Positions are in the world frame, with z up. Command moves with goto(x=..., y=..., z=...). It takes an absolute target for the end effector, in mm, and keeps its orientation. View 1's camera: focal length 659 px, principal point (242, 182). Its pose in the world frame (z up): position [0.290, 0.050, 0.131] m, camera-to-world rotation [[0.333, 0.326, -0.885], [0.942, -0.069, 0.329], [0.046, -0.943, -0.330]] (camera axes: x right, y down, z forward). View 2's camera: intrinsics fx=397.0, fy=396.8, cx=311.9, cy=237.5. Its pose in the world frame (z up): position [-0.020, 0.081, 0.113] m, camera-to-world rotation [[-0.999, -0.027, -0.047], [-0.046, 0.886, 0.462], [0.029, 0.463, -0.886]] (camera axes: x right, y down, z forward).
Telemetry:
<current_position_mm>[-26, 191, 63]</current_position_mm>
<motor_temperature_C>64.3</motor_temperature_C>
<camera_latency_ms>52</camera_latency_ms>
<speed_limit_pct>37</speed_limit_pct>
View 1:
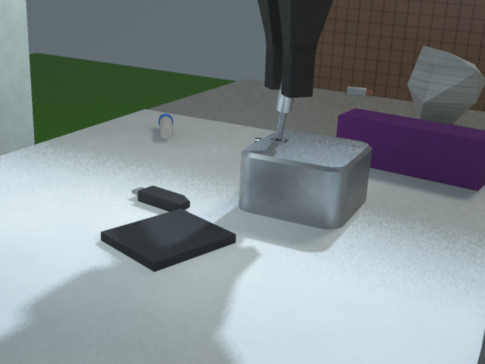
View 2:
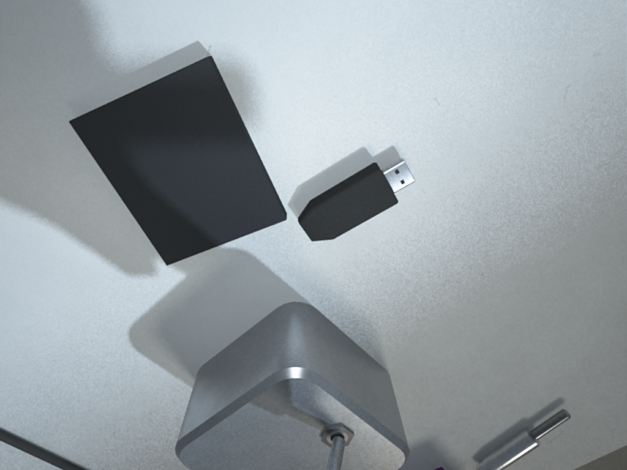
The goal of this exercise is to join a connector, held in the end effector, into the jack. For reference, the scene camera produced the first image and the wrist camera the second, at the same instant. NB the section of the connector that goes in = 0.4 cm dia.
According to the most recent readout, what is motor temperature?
64.3 C

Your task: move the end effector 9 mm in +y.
goto(x=-26, y=200, z=63)

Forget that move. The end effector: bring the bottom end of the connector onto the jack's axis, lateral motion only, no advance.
goto(x=-25, y=191, z=63)
